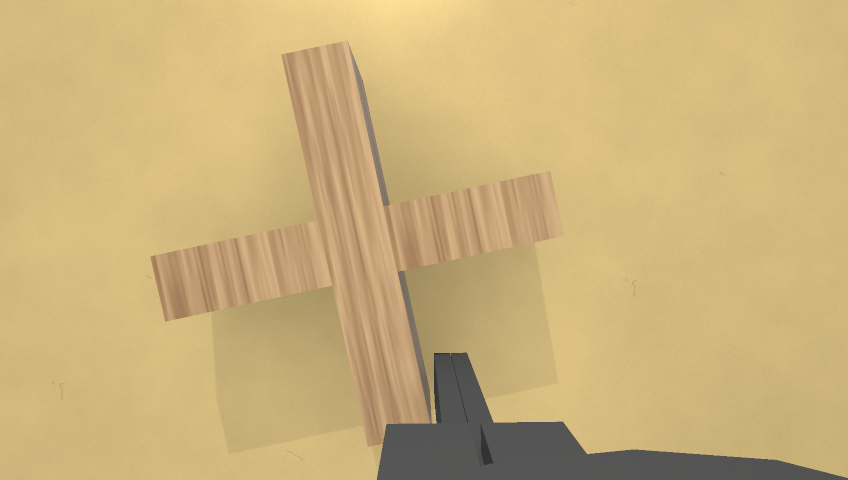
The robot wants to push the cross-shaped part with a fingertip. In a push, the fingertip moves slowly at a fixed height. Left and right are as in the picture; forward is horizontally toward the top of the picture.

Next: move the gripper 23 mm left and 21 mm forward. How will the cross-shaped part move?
It slides, and turns clockwise by about 15° (seen from above).

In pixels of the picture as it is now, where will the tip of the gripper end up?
[382, 312]

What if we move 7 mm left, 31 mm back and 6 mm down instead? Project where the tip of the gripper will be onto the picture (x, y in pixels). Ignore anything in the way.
[430, 453]
